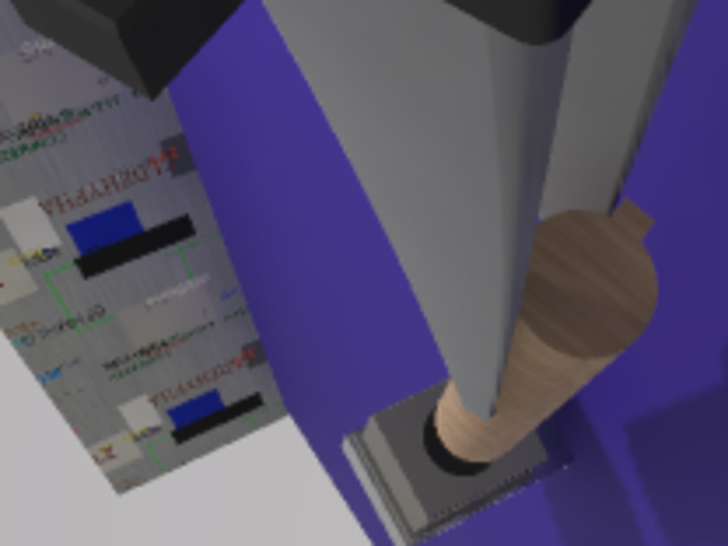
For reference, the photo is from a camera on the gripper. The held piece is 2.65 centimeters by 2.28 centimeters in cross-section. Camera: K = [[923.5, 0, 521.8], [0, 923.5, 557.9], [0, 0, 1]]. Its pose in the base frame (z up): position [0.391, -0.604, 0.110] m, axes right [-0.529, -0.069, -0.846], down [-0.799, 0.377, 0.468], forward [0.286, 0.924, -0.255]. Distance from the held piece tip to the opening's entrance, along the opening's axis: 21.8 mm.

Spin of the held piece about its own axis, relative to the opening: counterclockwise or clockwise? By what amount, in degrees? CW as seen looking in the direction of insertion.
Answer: counterclockwise, 26 degrees
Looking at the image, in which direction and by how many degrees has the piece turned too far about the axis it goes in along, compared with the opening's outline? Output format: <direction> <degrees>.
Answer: counterclockwise 26
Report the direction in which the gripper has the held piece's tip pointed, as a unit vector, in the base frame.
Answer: [0.35, 0.93, -0.06]
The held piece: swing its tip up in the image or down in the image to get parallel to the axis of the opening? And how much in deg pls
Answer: down, 2 degrees
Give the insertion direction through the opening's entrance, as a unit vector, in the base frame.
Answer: [0.35, 0.94, 0.00]
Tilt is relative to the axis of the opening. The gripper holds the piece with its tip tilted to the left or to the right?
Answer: The tip is tilted to the right.
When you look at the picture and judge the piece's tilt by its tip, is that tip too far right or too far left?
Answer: The tip is too far right.
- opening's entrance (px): (463, 436)
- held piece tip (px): (478, 420)
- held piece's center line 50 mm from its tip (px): (513, 376)
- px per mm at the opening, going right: 3.4
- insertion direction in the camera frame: [-0.25, 0.08, 0.97]
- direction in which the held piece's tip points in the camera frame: [-0.20, 0.04, 0.98]
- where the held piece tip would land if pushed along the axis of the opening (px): (463, 436)
